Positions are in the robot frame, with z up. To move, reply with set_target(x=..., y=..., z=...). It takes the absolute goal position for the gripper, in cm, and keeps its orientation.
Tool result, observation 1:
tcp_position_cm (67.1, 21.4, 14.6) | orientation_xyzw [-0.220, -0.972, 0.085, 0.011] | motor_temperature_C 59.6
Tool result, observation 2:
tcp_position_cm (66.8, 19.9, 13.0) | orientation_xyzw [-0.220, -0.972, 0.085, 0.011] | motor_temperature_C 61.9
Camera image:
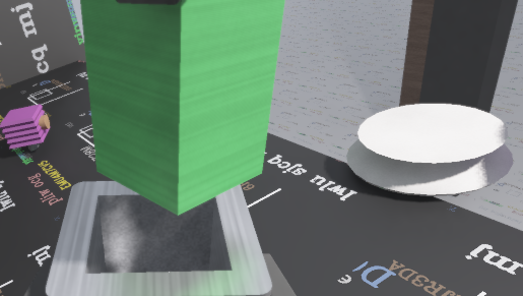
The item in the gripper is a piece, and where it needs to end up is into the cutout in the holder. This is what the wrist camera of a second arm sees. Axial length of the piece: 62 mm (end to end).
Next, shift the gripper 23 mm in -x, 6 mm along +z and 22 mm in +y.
set_target(x=64.5, y=22.1, z=13.6)
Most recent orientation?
[-0.220, -0.972, 0.085, 0.011]
